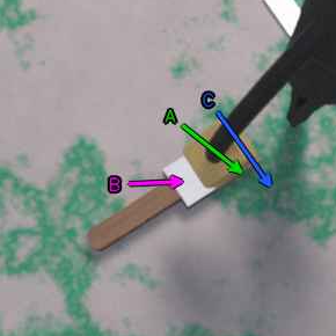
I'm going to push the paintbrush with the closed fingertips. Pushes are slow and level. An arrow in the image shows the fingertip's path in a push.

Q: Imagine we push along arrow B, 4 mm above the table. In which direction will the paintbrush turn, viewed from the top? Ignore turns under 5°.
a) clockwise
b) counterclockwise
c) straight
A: c
